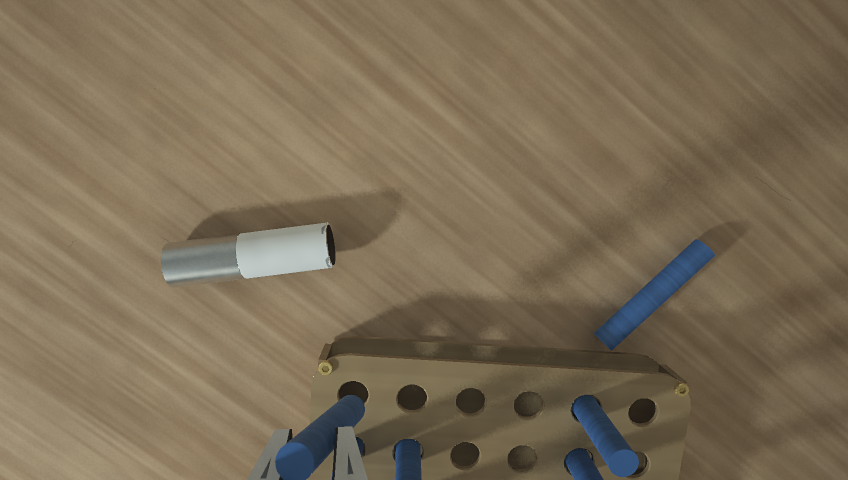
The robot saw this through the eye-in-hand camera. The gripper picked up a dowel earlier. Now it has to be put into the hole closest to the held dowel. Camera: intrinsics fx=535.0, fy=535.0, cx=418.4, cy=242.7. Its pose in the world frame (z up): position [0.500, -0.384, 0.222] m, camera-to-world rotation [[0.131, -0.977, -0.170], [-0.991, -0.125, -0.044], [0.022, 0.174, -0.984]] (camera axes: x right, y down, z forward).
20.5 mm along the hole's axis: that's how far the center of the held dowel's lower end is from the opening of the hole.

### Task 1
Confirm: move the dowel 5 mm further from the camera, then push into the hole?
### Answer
No. Tilt the dowel's back end 11 degrees to the right and 12 degrees further from the camera, pivoting on its leading end. Then make that move, and slide it straight in.
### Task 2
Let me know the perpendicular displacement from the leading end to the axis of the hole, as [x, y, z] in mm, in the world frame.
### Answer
[-4.9, 0.7, 0.0]
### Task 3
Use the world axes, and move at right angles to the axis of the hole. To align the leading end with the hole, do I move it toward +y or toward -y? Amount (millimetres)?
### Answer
1 mm +y
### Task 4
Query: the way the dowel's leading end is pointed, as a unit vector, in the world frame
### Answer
[-0.22, -0.17, -0.96]
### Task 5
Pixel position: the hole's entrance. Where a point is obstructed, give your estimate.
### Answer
(353, 395)
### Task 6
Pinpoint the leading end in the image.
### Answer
(351, 409)
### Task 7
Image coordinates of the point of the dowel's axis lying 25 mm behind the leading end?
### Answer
(331, 427)
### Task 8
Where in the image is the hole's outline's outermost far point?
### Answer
(350, 409)
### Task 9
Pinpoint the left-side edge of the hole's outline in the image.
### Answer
(338, 392)
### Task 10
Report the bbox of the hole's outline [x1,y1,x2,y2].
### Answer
[338, 381, 368, 409]
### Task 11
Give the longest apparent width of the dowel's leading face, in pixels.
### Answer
29
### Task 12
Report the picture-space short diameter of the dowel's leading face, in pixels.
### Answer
27
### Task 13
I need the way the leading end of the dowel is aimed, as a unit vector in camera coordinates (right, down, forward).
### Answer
[0.12, 0.07, 0.99]
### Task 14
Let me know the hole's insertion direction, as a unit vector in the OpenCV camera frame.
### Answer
[-0.02, -0.17, 0.98]
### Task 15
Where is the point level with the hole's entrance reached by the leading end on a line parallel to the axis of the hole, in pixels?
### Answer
(356, 384)
